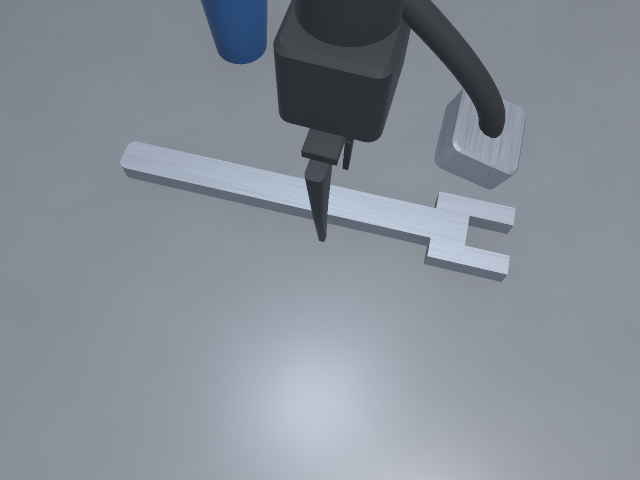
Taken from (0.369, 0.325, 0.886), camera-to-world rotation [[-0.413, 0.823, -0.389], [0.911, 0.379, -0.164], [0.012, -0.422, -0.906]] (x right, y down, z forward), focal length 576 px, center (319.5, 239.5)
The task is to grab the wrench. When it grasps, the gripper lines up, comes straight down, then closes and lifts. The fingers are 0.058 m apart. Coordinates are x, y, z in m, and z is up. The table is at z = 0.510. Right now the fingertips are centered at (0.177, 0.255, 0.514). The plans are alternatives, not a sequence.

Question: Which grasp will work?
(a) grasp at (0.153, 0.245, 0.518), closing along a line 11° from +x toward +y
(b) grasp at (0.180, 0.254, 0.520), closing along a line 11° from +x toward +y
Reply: (b)

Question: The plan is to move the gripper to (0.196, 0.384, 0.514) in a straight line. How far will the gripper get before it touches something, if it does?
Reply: About 0.066 m

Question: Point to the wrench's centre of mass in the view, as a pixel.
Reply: (329, 204)

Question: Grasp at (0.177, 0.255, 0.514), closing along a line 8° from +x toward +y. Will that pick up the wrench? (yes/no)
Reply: yes

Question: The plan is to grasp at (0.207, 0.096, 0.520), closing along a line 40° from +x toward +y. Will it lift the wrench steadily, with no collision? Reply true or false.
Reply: false

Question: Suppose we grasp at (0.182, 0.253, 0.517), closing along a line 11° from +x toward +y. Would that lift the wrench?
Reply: Yes

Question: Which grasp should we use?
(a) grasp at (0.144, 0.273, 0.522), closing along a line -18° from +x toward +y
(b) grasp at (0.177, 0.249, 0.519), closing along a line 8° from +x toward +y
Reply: (b)
